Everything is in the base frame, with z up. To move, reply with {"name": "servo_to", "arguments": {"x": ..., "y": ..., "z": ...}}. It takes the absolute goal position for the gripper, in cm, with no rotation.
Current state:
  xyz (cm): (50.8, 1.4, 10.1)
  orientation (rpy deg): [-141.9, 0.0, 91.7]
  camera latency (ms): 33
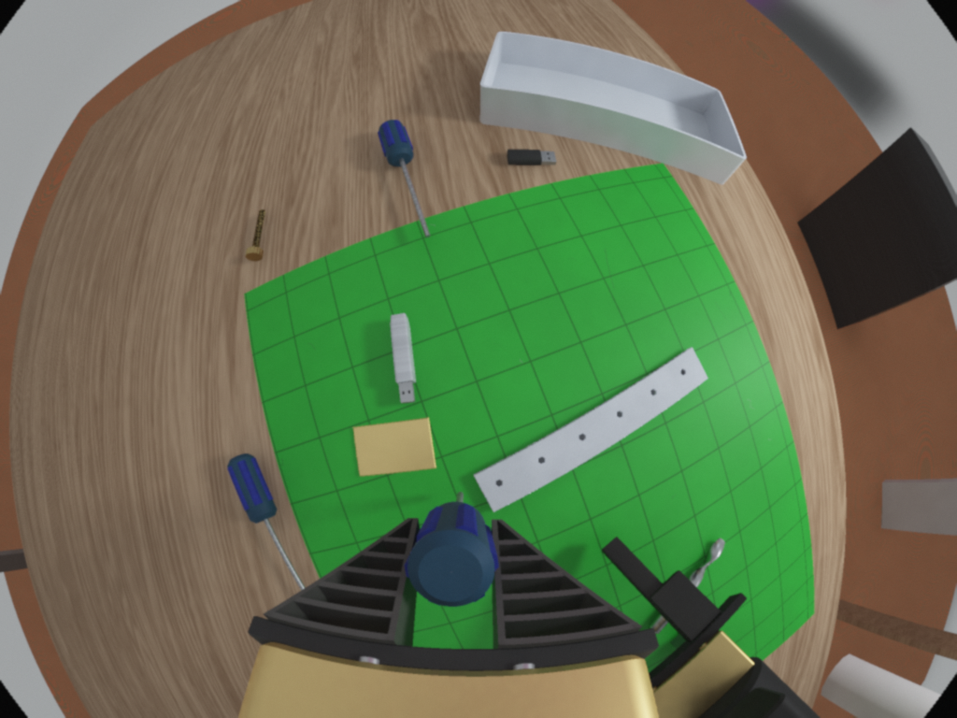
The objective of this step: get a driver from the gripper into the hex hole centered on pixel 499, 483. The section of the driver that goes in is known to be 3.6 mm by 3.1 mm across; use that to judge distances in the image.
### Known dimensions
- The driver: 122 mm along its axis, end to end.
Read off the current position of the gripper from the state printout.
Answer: (50.8, 1.4, 10.1)
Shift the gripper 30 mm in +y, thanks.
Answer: {"name": "servo_to", "arguments": {"x": 50.8, "y": 4.4, "z": 10.1}}
